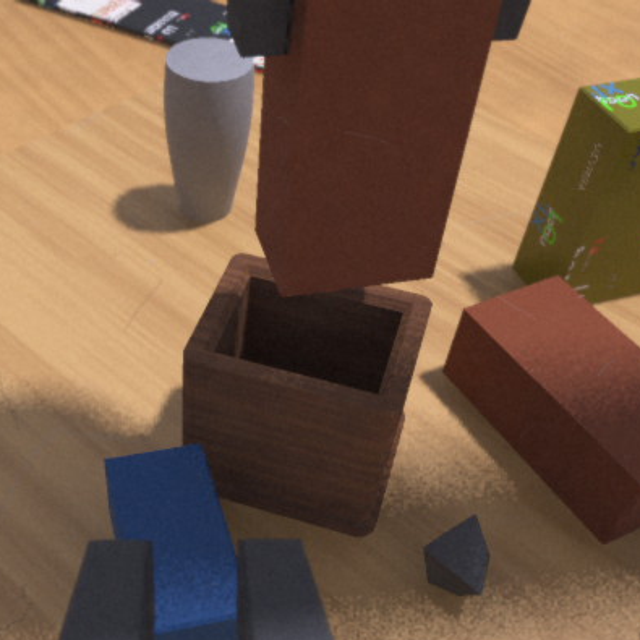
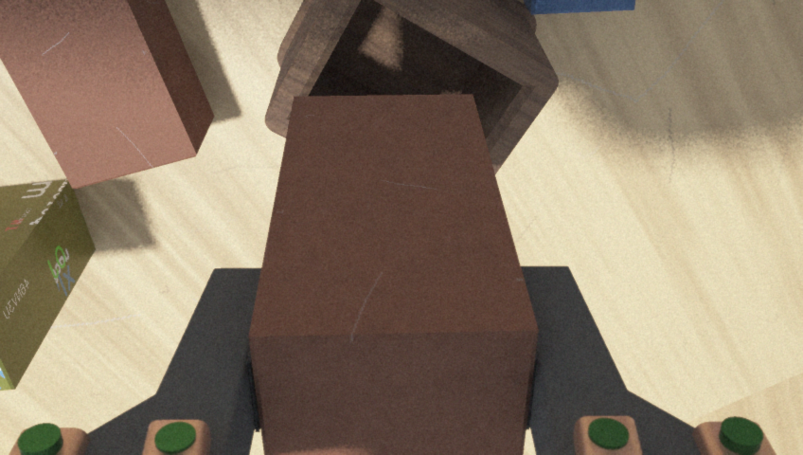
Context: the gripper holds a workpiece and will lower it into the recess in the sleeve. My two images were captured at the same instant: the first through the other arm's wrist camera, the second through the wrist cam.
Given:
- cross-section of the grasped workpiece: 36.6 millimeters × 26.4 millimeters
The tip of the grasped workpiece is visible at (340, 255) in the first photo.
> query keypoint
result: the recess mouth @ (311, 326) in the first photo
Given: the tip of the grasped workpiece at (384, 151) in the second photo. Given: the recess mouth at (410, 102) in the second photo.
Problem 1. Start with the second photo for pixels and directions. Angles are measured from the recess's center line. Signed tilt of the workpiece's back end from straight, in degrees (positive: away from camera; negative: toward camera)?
+2°
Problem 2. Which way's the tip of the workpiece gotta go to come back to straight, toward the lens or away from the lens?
Away
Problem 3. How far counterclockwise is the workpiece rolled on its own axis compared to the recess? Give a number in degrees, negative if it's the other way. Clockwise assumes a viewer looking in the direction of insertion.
30
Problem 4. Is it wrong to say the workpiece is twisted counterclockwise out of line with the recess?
No
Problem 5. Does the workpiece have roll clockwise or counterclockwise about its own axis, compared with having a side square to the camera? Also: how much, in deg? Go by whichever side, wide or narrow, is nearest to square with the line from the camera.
2 deg clockwise
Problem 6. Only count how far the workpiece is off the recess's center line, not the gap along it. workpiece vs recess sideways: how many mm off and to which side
6.2 mm, left
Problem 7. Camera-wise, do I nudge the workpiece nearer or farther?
nearer
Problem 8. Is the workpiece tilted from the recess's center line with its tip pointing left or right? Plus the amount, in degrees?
1 deg left
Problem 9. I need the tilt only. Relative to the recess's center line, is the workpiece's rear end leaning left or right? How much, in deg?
1 deg right
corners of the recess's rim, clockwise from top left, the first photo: (251, 269), (404, 306), (379, 389), (213, 346)
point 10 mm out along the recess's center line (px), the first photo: (316, 294)
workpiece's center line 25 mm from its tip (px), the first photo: (355, 159)
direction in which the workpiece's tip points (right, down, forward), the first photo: [0.00, 0.63, 0.78]
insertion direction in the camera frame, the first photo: [-0.03, 0.61, 0.80]
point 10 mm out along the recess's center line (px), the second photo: (411, 119)
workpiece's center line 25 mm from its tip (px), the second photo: (386, 212)
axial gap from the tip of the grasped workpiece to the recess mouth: 18.0 mm
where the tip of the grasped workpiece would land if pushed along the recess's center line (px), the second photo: (384, 117)
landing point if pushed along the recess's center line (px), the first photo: (330, 313)
